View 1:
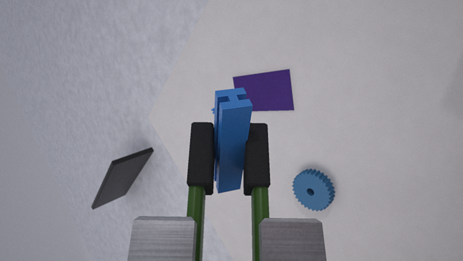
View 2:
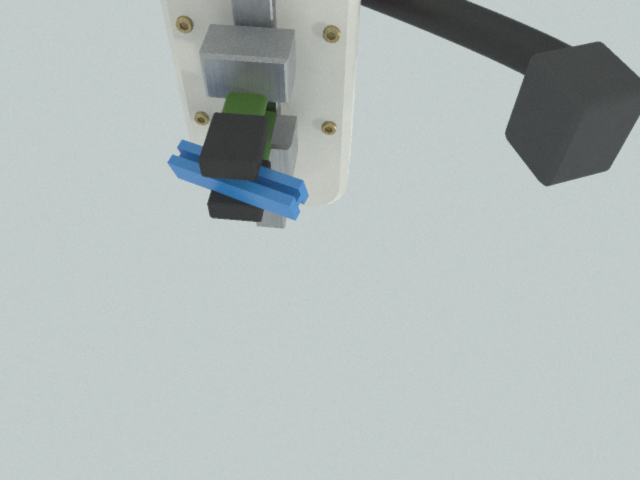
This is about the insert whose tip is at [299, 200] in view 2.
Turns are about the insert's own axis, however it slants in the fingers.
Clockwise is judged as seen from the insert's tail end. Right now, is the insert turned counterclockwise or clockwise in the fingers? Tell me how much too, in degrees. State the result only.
clockwise, 16 degrees

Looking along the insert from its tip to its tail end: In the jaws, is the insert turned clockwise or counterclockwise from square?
counterclockwise
